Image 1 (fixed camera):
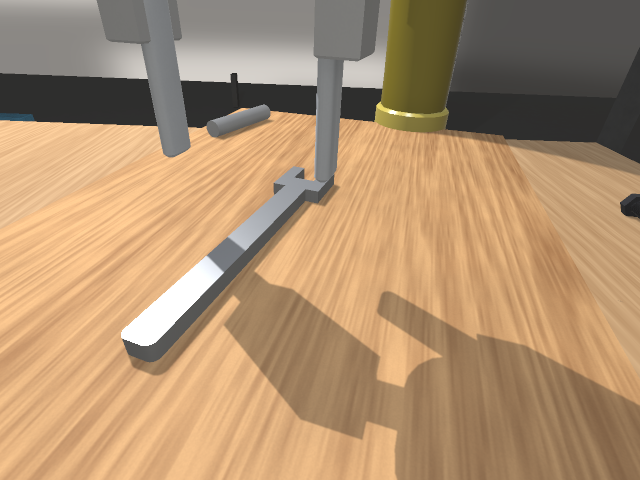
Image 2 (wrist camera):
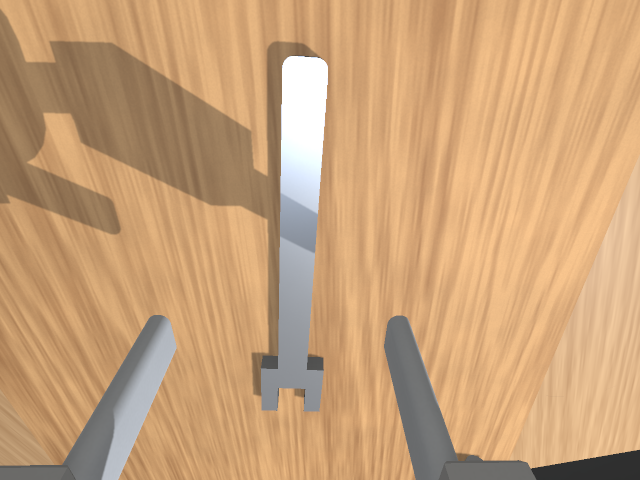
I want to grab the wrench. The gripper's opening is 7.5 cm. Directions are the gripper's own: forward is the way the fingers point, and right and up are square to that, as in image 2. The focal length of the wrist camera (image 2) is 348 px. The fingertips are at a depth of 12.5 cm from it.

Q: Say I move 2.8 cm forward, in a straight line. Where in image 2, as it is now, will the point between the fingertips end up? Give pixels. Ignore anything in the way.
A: (286, 283)

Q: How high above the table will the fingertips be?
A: 2.4 cm

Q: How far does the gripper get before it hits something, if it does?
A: All the way
